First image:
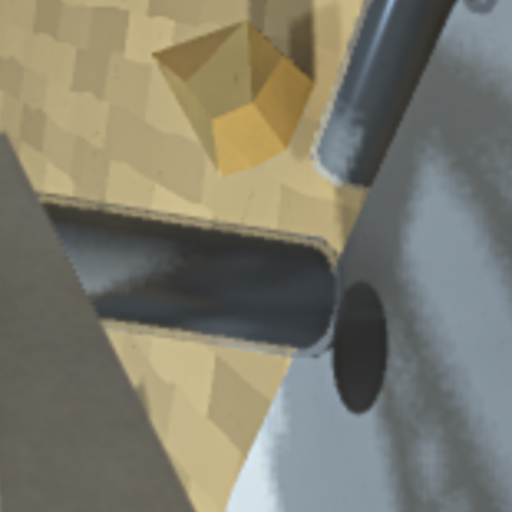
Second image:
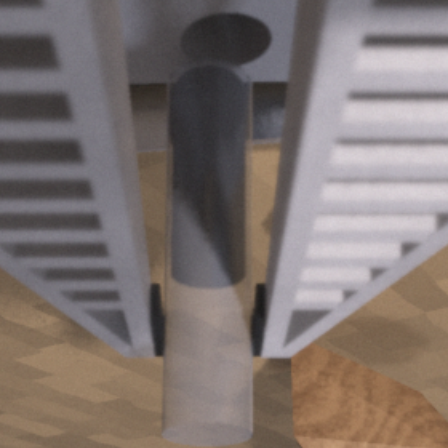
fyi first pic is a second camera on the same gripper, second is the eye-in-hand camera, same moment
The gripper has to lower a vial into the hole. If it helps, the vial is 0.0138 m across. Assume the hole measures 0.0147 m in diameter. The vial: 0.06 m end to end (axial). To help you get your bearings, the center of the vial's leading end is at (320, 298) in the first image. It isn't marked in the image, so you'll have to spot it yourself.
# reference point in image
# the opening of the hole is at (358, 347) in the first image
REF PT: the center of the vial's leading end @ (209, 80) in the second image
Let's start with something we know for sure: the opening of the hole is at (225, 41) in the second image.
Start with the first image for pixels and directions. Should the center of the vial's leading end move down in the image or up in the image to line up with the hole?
down
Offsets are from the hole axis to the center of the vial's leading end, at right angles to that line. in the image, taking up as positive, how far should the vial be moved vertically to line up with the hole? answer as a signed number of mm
-4.8 mm
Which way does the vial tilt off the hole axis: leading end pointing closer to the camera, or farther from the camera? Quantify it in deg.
farther, 3 degrees
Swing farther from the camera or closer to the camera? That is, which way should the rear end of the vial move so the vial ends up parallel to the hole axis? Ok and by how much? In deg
farther, 3 degrees
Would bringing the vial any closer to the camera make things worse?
No
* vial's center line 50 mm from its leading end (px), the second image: (207, 374)
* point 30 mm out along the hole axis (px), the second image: (233, 216)
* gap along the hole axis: 4.3 mm
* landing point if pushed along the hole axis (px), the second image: (208, 56)
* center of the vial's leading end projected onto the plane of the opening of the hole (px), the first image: (356, 303)
